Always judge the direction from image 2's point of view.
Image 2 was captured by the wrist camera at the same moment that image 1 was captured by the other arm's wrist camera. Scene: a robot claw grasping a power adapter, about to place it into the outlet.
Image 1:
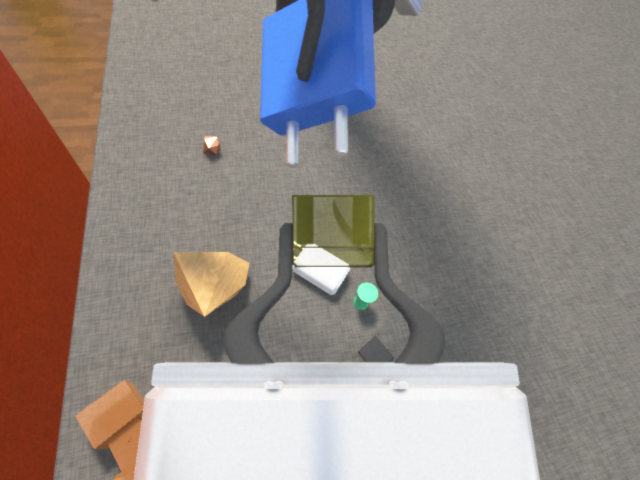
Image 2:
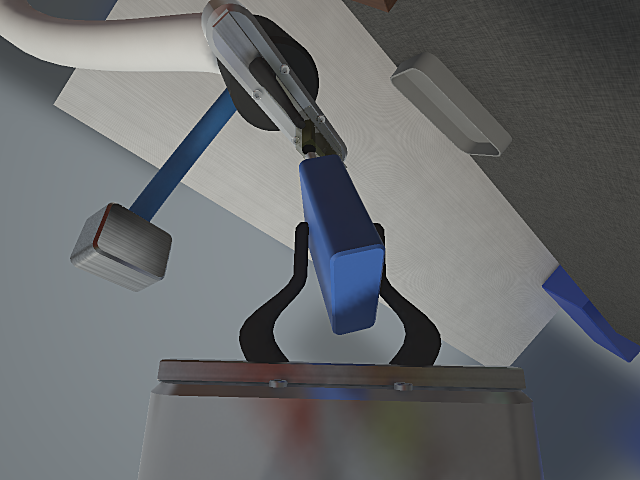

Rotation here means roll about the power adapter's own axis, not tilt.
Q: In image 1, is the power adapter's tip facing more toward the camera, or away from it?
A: toward
